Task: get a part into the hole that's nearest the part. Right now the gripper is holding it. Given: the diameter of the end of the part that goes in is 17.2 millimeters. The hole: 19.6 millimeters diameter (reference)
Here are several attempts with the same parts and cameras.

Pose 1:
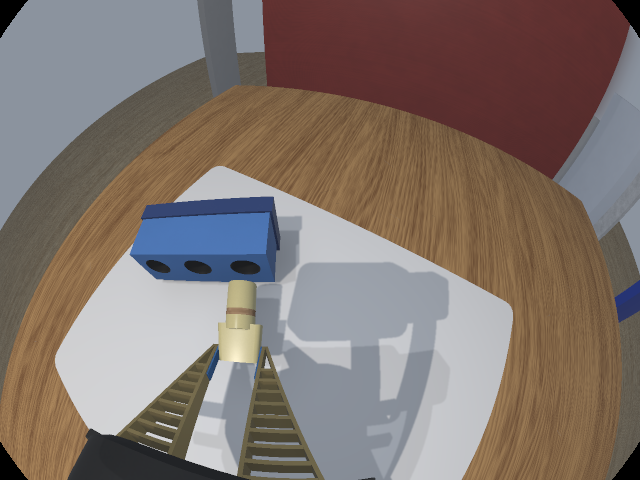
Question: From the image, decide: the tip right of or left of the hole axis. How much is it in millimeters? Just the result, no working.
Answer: 0.5 mm left
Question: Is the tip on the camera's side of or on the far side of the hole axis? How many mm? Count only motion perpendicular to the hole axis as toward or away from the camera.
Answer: 2.5 mm to the camera's side
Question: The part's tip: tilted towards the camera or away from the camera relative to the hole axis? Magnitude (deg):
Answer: 7.9° towards
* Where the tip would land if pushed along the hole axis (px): (244, 265)

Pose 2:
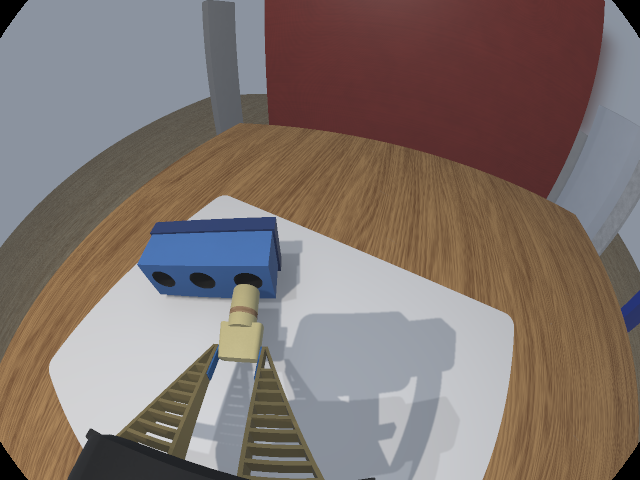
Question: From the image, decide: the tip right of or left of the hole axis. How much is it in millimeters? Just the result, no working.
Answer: 0.1 mm right
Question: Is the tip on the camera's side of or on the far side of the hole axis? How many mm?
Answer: 0.3 mm to the far side
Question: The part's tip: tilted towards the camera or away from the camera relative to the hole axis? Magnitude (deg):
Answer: 0.2° away
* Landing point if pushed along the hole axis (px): (248, 281)

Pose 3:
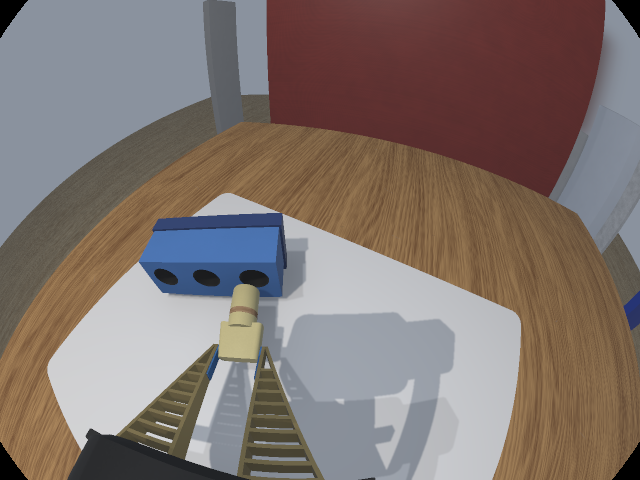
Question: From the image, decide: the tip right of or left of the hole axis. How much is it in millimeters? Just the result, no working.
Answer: 3.6 mm left
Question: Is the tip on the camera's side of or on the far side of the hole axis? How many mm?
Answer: 6.0 mm to the far side
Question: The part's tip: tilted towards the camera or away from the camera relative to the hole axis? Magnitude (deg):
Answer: 0.0°
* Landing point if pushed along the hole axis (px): (248, 283)

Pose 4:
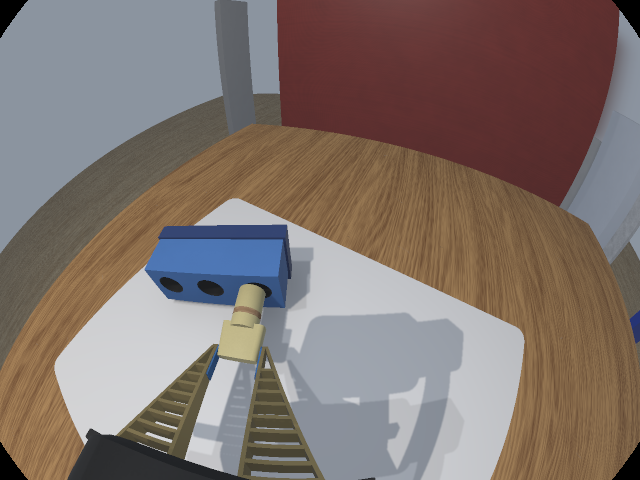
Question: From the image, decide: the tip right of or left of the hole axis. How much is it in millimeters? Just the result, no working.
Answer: 2.8 mm left
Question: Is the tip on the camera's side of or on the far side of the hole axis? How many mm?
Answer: 1.0 mm to the camera's side
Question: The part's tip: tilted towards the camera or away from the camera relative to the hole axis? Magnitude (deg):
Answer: 1.0° towards
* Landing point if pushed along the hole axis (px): (253, 289)

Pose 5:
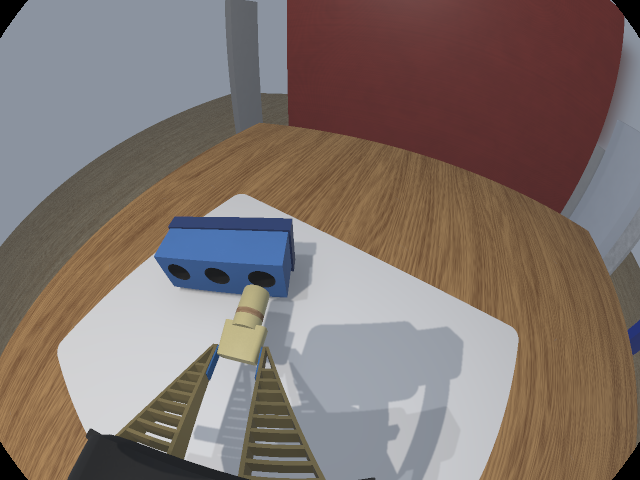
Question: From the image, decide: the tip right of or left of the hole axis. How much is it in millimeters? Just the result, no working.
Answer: 1.3 mm left
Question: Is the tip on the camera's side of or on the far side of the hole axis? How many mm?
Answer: 3.8 mm to the camera's side
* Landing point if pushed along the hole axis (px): (260, 276)

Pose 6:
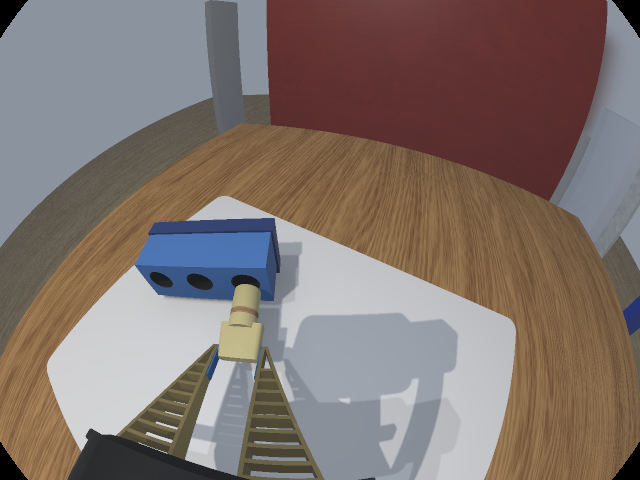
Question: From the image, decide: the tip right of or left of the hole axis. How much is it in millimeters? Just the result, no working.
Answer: 2.5 mm right
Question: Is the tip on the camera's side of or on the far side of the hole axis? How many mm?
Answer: 0.9 mm to the far side
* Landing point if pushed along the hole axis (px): (249, 284)

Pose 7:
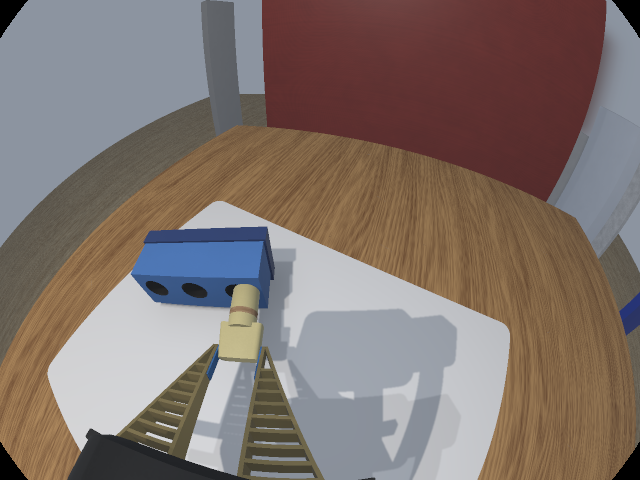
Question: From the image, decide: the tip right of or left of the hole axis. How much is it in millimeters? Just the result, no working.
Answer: 4.8 mm right
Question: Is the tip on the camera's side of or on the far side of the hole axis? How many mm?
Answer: 5.2 mm to the camera's side
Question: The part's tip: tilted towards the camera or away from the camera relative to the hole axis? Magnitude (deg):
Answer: 0.0°
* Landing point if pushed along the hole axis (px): (247, 289)

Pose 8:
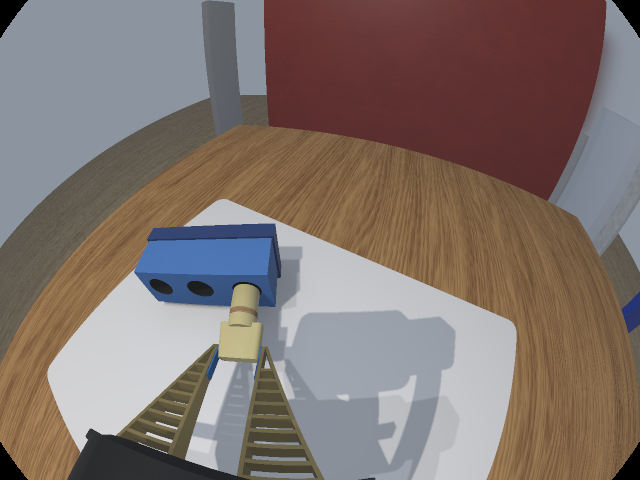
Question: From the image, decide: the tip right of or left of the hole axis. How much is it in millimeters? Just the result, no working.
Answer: 0.0 mm
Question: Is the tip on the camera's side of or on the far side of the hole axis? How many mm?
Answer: 0.0 mm
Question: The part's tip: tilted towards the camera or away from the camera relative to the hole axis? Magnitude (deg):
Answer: 0.0°
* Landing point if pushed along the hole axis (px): (246, 290)
